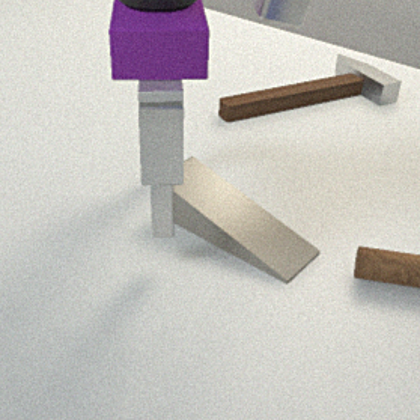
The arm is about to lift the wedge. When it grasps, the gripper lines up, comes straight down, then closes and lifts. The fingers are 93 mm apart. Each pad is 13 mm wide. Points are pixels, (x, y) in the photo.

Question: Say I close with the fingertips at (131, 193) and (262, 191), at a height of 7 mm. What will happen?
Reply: It slips out as the fingers close.
